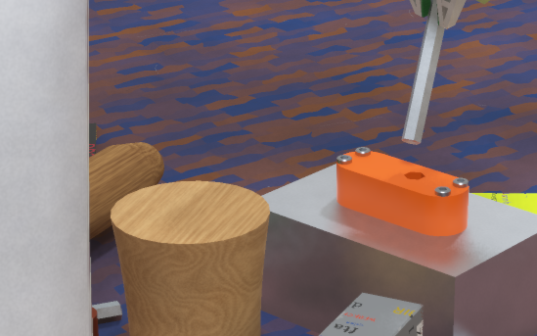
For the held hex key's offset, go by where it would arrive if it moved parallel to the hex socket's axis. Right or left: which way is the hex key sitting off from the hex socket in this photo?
left

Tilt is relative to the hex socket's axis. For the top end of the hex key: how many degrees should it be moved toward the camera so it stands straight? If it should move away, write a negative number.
+31°

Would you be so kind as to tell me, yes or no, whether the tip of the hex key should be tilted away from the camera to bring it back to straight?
Yes

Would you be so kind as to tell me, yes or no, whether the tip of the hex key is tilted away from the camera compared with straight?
No

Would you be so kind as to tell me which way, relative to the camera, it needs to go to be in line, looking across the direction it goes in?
Toward the camera

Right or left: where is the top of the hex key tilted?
right

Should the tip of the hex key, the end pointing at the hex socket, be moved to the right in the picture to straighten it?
Yes
